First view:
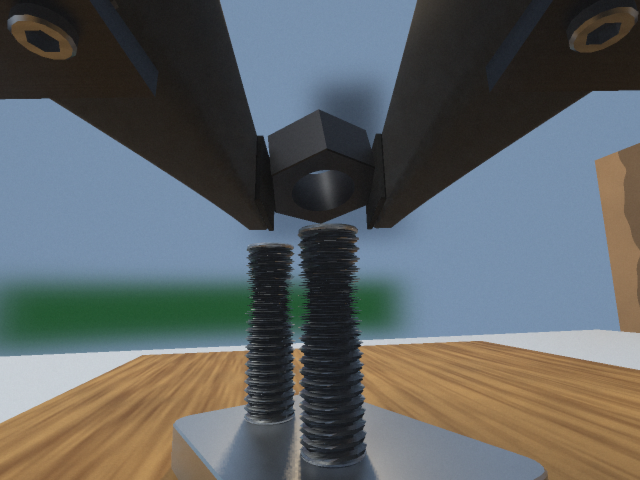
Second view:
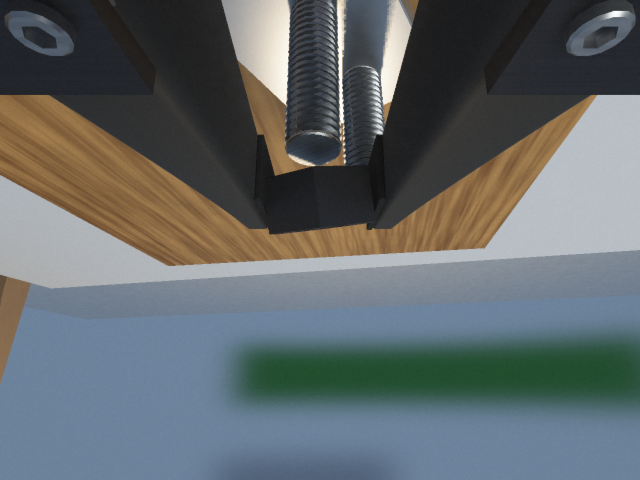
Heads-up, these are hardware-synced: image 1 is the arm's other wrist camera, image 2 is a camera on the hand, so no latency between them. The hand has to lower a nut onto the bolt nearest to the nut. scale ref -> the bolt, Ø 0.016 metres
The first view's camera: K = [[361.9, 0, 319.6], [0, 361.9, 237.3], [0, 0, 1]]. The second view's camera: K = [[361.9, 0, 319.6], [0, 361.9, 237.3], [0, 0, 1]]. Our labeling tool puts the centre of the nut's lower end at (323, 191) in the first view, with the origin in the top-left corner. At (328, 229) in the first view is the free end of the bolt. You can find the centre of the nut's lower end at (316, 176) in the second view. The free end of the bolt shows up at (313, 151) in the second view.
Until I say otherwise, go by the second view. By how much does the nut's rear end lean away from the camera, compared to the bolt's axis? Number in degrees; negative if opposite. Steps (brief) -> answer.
If it were straight, the nut would be seen about 58° from end-on
It's seen about 81° from end-on
Its rear end leans 81 - 58 = 23° further from the camera, so its leading end points nearer to the camera
=> 23

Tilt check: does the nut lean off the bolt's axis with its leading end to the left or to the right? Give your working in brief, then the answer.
Leading end at (316, 176)
10 mm back along its center line: (321, 214)
If it were straight, that would be at (316, 211)
The difference has a component of 4.9 px to the right
At about 3.93 px/mm, that's 4.9 / 3.93 = 1.2 mm
Its rear end leans asin(1.2 / 10) = 7° that way, so its leading end points to the left
=> left

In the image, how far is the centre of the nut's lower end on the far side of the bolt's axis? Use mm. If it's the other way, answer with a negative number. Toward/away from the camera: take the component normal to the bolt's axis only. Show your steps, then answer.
The second view: leading end at (316, 176), bolt at (313, 151)
The first view: leading end at (323, 191), bolt at (328, 229)
Let g be the gap along the axis, d the offset away from the second view's camera, and s the offset to the right in the second view
s ≈ 1.0 mm
In the second view it looks 6.4 mm out along the axis: 0.81 g + 0.58 d = 6.4
In the first view it looks 9.5 mm out along the axis: 0.98 g - 0.19 d = 9.5
Solving: g = 9.3 mm, d = -2.0 mm
=> -2.0

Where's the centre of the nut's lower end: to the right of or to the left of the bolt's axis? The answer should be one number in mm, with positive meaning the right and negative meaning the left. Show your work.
Leading end at (316, 176), bolt at (313, 151)
Gap along the axis ≈ 9.3 mm
Pushed straight on, it lands at (316, 146)
Its miss has a component of 3.8 px to the right
Scale that way ≈ 3.68 px/mm
Offset = 3.8 / 3.68 = 1.0 mm
=> 1.0

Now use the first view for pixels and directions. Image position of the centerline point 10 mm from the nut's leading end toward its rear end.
(318, 163)

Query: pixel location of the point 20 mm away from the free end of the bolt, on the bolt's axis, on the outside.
(326, 155)

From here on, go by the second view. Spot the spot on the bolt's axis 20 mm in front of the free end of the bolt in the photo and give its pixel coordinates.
(312, 217)

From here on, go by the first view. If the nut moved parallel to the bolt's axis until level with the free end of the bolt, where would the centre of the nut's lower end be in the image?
(324, 227)

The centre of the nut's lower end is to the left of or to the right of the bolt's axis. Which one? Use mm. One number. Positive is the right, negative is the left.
-1.0

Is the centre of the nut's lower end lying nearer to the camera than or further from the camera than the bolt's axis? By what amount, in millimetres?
nearer, 2.1 mm

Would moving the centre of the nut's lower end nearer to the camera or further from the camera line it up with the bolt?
further
